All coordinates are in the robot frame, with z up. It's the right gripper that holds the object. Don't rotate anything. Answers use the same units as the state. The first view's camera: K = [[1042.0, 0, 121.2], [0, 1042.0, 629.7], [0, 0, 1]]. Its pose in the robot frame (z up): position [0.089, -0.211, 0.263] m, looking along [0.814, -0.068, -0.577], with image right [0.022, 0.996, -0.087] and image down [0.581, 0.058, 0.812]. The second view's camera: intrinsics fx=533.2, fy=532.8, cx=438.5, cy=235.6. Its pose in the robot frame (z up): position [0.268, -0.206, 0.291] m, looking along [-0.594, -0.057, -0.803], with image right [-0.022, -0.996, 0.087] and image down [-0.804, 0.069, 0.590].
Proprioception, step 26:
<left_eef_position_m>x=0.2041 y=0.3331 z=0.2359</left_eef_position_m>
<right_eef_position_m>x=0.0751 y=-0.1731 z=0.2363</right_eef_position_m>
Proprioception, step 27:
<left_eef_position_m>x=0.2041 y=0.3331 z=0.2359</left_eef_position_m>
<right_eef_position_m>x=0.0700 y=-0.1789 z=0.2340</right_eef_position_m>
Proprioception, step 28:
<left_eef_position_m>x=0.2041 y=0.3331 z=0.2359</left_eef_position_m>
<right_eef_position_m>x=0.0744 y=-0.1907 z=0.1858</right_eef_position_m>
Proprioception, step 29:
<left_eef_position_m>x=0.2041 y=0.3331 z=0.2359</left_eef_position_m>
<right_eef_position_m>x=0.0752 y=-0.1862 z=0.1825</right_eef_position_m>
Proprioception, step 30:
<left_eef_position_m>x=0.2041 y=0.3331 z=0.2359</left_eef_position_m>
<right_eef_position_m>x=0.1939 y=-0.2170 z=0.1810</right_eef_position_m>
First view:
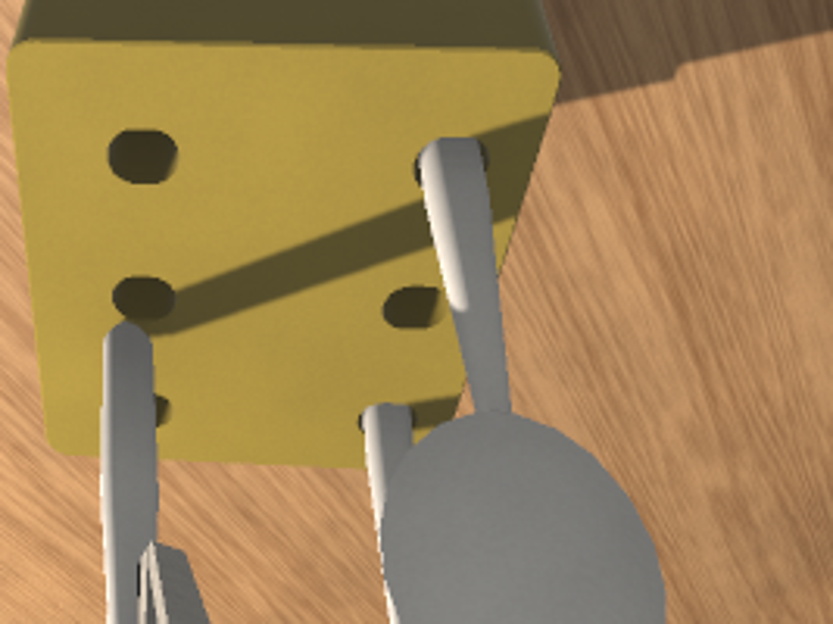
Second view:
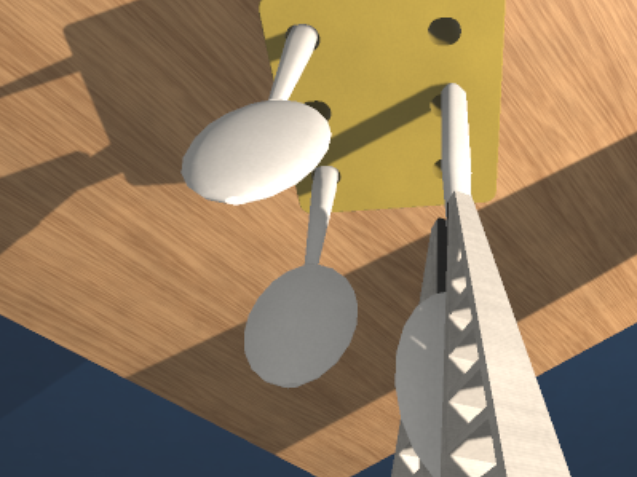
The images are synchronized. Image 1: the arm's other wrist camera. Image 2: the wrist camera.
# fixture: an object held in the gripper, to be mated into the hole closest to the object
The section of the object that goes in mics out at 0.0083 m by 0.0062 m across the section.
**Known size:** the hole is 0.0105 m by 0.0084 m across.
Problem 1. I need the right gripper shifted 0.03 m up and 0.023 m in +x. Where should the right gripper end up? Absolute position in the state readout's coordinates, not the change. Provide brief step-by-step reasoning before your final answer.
Now at x=0.1939 y=-0.2170 z=0.1810
Move by x=0.0230 y=0.0000 z=0.0300
x: 0.1939 + 0.0230 = 0.2169
y: -0.2170 + 0.0000 = -0.2170
z: 0.1810 + 0.0300 = 0.2110
Answer: x=0.2169 y=-0.2170 z=0.2110
